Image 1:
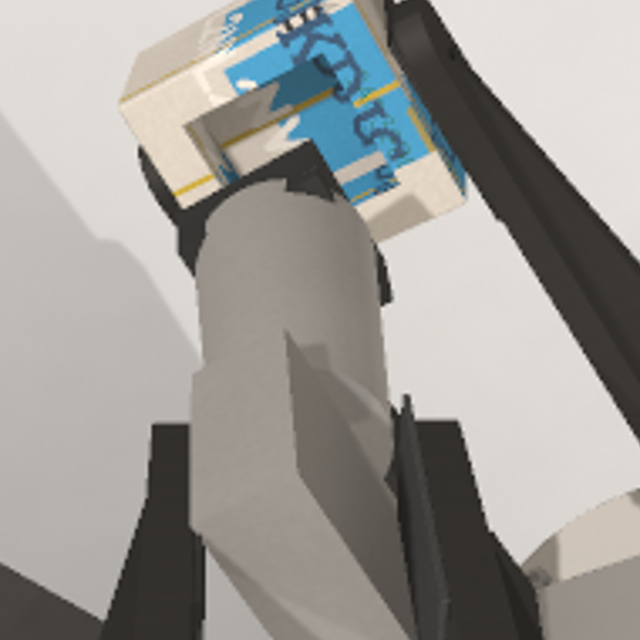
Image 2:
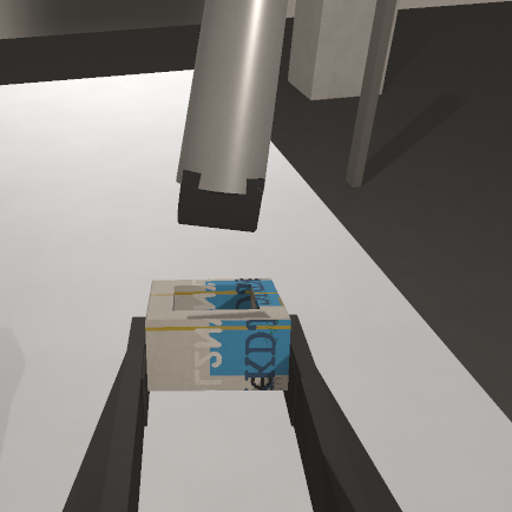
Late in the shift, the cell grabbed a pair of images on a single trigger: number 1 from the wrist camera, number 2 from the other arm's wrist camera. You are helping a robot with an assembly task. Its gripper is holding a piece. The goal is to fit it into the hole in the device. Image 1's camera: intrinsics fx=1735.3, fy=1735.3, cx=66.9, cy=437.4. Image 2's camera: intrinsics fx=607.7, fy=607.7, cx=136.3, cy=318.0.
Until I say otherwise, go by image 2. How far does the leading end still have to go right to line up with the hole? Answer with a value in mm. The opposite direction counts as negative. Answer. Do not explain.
-0.1
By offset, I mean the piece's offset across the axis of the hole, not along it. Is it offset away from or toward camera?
Toward
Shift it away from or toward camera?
Away
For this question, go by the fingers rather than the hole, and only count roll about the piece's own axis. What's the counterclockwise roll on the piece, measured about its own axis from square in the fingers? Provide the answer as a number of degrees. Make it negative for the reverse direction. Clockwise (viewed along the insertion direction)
+29.7
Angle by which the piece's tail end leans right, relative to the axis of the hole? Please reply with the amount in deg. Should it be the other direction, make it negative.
+8.1
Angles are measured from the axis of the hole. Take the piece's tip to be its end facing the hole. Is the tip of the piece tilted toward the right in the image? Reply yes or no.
no
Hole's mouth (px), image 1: [290, 155]
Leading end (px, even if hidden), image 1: [281, 232]
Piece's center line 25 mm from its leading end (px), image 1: [292, 345]
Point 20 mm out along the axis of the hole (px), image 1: [275, 239]
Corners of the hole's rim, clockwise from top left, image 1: [181, 125], [323, 52], [400, 184], [261, 250]
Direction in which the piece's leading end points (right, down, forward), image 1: [0.06, -0.52, 0.85]
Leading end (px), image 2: [214, 220]
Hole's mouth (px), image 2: [214, 296]
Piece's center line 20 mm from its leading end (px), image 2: [228, 123]
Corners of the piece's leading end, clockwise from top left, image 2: [179, 210], [246, 218], [253, 232], [178, 223]
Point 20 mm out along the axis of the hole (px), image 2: [214, 207]
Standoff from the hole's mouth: 17.2 mm
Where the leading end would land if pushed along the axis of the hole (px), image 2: [214, 297]
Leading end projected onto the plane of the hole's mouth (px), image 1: [294, 160]
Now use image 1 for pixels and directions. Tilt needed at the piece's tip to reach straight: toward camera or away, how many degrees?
Toward, 4.7°
